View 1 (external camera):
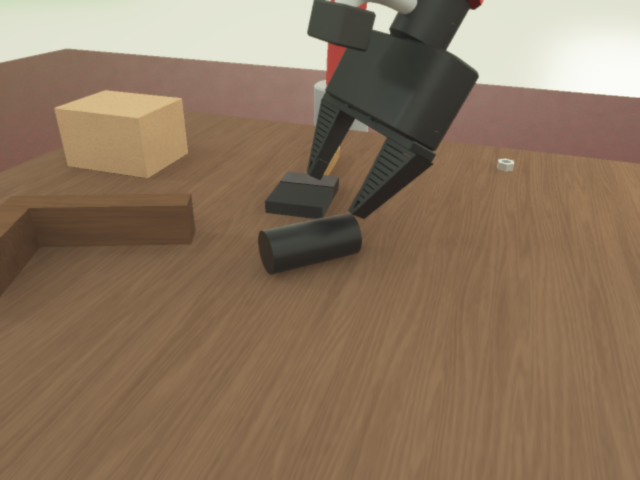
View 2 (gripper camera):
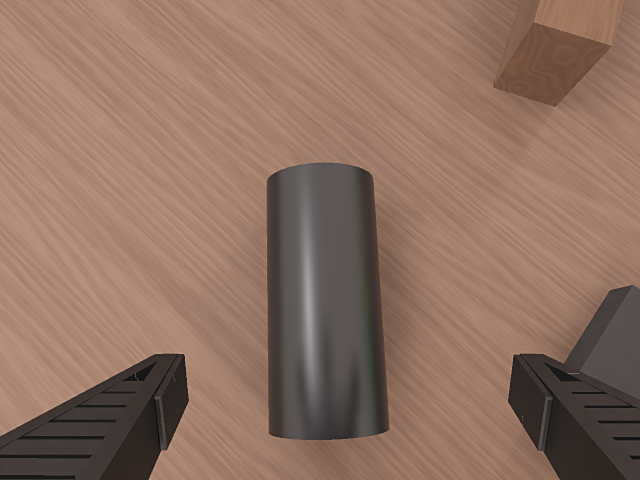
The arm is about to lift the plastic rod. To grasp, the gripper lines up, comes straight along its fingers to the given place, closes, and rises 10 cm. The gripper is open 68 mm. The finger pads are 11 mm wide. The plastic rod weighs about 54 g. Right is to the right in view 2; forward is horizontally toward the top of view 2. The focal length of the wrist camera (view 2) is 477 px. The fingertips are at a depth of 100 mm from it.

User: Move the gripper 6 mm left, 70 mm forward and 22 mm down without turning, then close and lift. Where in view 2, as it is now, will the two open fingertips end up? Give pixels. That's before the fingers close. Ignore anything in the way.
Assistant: (202, 122) and (437, 121)

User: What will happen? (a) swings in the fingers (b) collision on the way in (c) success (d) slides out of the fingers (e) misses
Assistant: e
